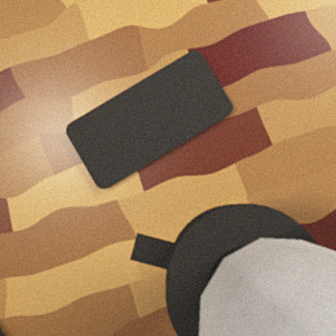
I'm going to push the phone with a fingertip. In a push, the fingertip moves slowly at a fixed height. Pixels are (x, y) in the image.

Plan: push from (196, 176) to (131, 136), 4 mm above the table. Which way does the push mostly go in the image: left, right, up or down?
left

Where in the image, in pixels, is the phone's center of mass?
(149, 119)

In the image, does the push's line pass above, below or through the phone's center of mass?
Below it

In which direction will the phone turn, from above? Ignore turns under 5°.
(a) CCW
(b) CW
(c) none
b
